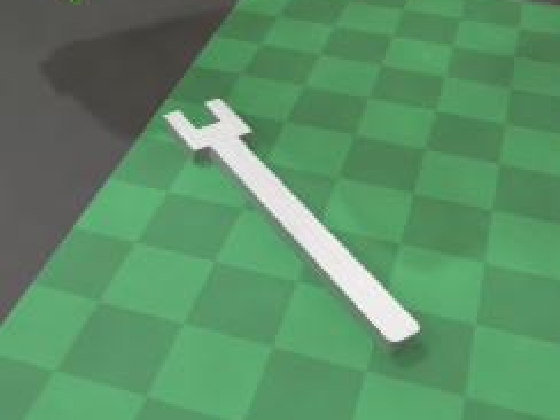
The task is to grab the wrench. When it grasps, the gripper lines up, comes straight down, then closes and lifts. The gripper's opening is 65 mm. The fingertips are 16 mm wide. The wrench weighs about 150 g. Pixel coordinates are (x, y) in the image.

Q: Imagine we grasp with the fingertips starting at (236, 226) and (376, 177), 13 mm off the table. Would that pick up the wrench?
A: No.
